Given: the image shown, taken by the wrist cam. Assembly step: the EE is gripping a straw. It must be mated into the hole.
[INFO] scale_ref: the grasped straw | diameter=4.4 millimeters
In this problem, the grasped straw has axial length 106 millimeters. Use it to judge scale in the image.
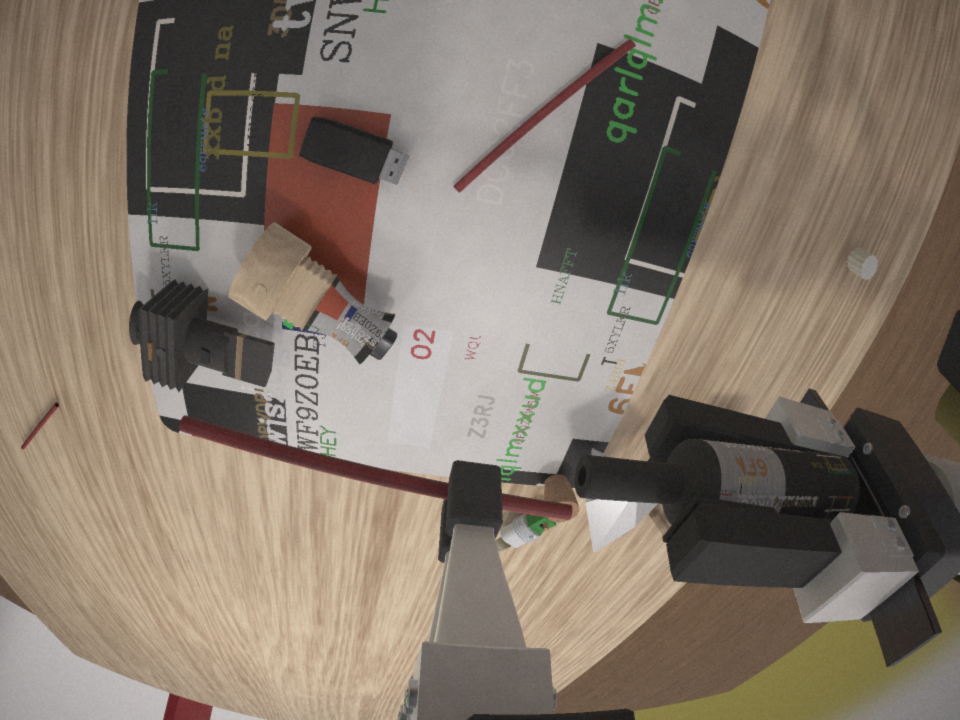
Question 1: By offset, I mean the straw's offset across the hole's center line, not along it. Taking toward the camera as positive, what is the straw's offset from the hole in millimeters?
2 mm
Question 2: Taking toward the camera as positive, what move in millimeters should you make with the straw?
-2 mm
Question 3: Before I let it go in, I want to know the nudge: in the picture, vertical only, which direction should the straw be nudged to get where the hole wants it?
Up
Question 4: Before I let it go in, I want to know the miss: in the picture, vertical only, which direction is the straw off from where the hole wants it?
Down
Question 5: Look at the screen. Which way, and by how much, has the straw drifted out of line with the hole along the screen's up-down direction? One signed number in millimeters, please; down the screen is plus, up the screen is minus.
+11 mm
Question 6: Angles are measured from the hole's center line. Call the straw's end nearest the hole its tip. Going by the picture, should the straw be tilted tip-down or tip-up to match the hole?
tip-up
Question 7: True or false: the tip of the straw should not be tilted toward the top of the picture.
False
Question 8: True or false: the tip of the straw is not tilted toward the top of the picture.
True
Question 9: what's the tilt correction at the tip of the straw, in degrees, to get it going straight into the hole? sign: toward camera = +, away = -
+5°
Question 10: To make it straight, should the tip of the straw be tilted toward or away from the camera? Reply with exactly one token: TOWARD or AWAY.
TOWARD
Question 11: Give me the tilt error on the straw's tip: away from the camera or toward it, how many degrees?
Away from the camera, 5°
